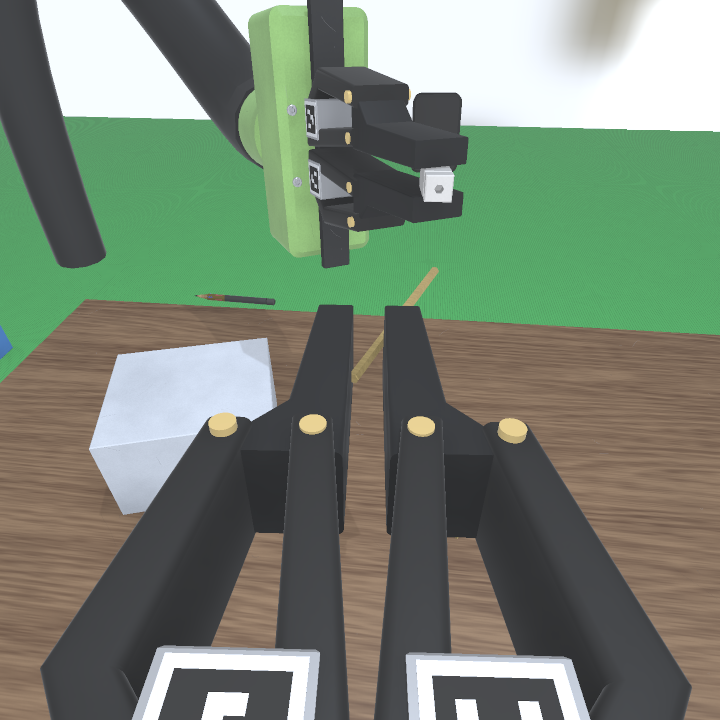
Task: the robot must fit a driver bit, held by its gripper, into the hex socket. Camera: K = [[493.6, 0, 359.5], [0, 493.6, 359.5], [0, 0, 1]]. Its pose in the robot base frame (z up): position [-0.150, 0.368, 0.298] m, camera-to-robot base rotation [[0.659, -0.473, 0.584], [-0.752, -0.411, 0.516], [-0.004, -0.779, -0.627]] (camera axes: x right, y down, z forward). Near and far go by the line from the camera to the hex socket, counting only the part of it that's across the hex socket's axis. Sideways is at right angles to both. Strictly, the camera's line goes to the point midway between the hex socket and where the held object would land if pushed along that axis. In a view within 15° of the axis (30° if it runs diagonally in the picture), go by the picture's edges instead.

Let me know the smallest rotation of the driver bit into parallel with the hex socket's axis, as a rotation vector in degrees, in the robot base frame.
[1, 2, 22]
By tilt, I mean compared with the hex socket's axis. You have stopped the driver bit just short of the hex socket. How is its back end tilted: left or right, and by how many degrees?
Left, 21°
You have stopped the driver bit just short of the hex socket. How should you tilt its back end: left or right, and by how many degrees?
Right, 21°
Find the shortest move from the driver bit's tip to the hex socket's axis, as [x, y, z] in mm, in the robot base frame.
[2.3, 0.9, 24.0]
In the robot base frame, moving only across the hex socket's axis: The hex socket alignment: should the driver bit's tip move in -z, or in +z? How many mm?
+z, 24.0 mm
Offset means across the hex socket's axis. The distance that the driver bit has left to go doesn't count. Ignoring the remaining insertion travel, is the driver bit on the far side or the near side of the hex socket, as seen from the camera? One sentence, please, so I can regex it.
It is on the far side.
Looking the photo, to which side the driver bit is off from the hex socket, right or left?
Left
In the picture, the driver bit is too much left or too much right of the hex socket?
Too much left
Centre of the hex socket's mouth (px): (439, 189)
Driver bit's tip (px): (434, 270)
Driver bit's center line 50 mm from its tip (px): (380, 341)
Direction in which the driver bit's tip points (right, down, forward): [0.40, -0.52, 0.76]
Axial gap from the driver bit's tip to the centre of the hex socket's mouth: 12.1 mm
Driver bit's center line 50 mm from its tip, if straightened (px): (454, 347)
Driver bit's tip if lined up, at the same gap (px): (443, 199)
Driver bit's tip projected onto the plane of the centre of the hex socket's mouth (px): (431, 257)
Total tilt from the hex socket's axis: 22°
